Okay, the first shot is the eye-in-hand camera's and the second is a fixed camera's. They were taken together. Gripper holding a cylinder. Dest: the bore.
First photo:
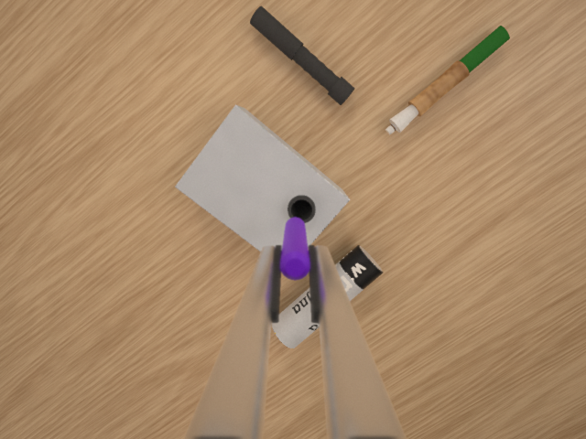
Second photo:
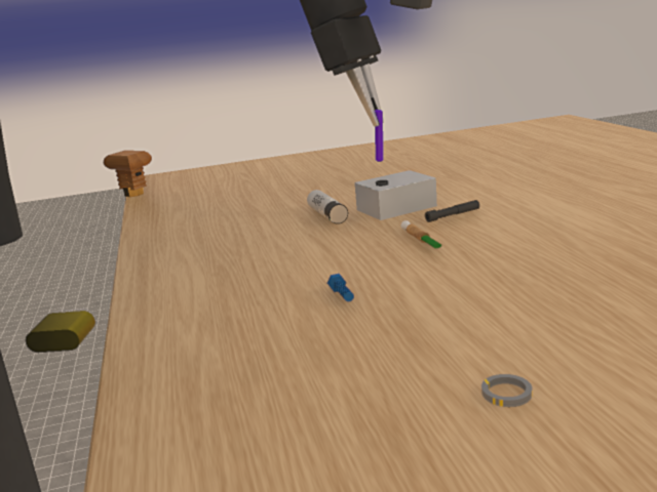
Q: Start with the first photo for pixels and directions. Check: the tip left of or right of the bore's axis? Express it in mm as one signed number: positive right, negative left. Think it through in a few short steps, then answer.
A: Tip at (295, 226), bore at (301, 210)
Gap along the axis ≈ 20.4 mm
Pushed straight in, it lands at (295, 214)
Its miss has a component of 6.5 px left
Scale that way ≈ 2.08 px/mm
Offset = 6.5 / 2.08 = 3.1 mm
Answer: -3.1
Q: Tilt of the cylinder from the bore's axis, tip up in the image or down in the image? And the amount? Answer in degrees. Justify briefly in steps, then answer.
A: Tip at (295, 226)
50 mm back along its center line: (295, 264)
If it were straight, that would be at (295, 273)
The difference has a component of 8.6 px up in the image
At about 3.24 px/mm, that's 8.6 / 3.24 = 2.7 mm
Its back end leans asin(2.7 / 50) = 3° that way, so its tip points down in the image
Answer: down, 3 degrees
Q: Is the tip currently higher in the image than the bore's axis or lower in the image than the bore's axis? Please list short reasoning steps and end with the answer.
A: Tip at (295, 226), bore at (301, 210)
Gap along the axis ≈ 20.4 mm
Pushed straight in, it lands at (295, 214)
Its miss has a component of 4.6 px down in the image
Scale that way ≈ 2.02 px/mm
Offset = 4.6 / 2.02 = 2.3 mm
Answer: lower
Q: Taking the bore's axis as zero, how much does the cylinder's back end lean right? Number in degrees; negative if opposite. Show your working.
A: Tip at (295, 226)
50 mm back along its center line: (295, 264)
If it were straight, that would be at (295, 273)
The difference has a component of 0.1 px left
At about 3.49 px/mm, that's 0.1 / 3.49 = 0.0 mm
Its back end leans asin(0.0 / 50) = 0° that way
Answer: 0
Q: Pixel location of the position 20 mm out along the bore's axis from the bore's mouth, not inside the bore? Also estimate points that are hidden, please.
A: (302, 221)
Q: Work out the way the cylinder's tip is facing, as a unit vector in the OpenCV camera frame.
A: [0.00, -0.20, 0.98]
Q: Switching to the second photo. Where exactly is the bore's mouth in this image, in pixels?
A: (381, 181)
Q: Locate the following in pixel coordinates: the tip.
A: (379, 161)
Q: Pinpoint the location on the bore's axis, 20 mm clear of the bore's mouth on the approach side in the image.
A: (380, 162)
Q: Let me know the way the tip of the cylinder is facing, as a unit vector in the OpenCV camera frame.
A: [0.05, 0.94, 0.35]
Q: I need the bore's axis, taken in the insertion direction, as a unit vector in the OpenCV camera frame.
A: [0.09, 0.94, 0.33]
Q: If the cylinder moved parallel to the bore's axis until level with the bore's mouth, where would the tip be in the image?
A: (380, 180)
